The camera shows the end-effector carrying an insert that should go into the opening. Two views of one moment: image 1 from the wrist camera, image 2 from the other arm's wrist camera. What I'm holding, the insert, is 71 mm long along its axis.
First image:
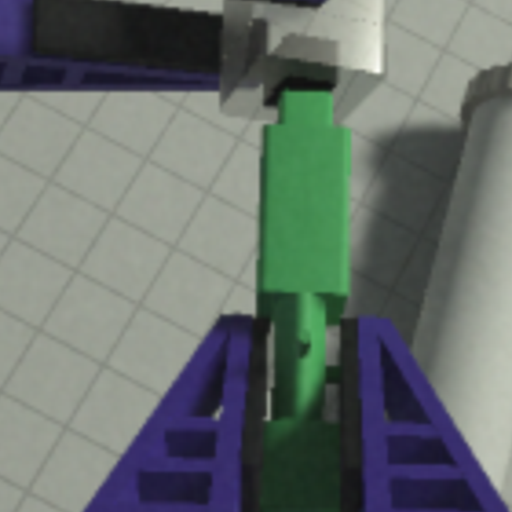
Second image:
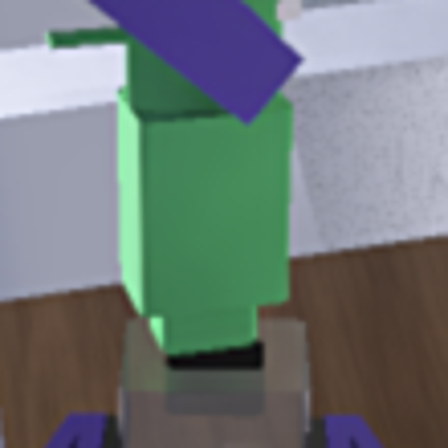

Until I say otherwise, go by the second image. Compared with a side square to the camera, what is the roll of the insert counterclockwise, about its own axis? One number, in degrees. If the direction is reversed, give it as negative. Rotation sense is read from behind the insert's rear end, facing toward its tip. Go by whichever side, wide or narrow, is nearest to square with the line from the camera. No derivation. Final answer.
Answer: 16

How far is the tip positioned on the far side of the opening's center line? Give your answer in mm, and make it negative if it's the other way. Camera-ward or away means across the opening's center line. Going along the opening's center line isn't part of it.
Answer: 0.4

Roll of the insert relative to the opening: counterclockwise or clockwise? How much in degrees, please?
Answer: Counterclockwise, 16°

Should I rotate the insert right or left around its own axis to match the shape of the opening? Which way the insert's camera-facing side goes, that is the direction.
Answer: Left
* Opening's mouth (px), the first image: (299, 95)
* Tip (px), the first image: (304, 107)
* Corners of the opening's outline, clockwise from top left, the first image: (286, 74), (340, 83), (311, 114), (260, 106)
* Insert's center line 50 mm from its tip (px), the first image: (296, 445)
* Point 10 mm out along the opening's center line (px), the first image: (297, 158)
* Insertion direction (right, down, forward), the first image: [0.02, -0.97, 0.25]
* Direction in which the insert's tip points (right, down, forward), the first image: [0.02, -0.97, 0.25]
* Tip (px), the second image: (202, 335)
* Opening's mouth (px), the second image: (215, 354)
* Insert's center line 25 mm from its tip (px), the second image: (203, 145)
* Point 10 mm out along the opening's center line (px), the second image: (216, 282)
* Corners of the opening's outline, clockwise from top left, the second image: (167, 337), (264, 338), (265, 370), (165, 369)
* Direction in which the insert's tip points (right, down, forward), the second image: [-0.01, 0.85, 0.53]
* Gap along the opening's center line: 2.5 mm
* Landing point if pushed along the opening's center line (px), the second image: (202, 352)
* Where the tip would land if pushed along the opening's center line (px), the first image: (305, 91)
